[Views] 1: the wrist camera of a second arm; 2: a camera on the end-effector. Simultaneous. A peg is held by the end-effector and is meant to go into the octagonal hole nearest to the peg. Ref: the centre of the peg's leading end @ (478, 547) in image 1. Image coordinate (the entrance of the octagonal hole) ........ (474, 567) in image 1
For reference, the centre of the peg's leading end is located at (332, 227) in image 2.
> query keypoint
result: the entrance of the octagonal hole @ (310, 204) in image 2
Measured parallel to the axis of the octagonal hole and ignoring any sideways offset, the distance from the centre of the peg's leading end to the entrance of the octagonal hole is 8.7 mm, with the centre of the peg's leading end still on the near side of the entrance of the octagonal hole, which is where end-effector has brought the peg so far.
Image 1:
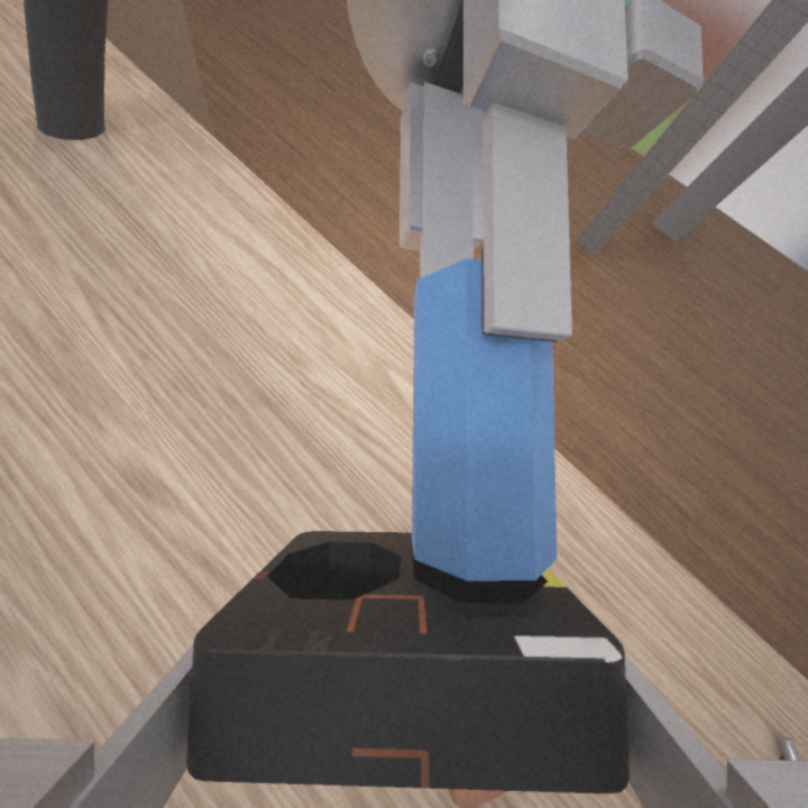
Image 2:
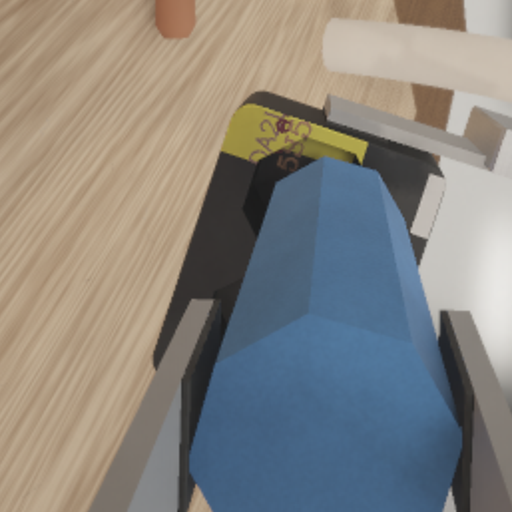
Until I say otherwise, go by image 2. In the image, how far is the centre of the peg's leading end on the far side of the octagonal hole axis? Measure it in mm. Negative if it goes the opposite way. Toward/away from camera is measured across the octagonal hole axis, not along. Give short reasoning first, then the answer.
Image 2: tip at (332, 227), octagonal hole at (310, 204)
Image 1: tip at (478, 547), octagonal hole at (474, 567)
Let g be the gap along the axis, d the offset away from image 2's camera, and s the offset to the right in image 2
s ≈ 7.0 mm
In image 2 it looks 4.9 mm out along the axis: 0.37 g + 0.93 d - 0.05 s = 4.9
In image 1 it looks 5.1 mm out along the axis: 0.92 g - 0.17 d - 0.36 s = 5.1
Solving: g = 8.7 mm, d = 2.2 mm
So: 2.2

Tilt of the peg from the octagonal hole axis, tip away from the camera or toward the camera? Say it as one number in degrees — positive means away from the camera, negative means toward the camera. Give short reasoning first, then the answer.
Tip at (332, 227)
50 mm back along its center line: (328, 342)
If it were straight, that would be at (328, 342)
The difference has a component of 0.0 px toward the camera
At about 5.27 px/mm, that's 0.0 / 5.27 = 0.0 mm
Its tail end leans asin(0.0 / 50) = 0° that way
So: 0
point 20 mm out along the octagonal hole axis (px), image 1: (474, 500)
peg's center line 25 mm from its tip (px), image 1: (478, 458)
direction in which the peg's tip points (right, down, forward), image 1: [-0.01, 1.00, -0.07]
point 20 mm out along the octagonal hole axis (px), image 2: (305, 235)
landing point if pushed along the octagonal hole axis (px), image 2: (333, 214)
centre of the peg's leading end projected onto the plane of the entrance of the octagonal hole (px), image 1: (478, 579)
